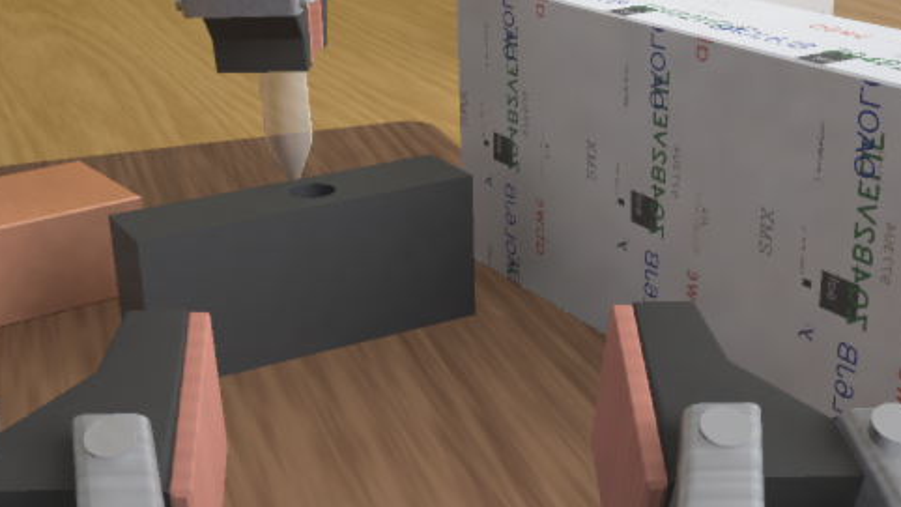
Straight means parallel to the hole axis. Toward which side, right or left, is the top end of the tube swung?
left
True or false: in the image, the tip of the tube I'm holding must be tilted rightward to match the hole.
False
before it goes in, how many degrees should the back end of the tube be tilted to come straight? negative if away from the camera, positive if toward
-11°
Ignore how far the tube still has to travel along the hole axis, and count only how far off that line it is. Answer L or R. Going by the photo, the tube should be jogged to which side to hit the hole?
R
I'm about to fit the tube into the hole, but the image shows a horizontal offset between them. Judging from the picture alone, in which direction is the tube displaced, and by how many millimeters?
Left, 4.3 mm.
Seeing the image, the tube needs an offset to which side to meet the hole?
The right
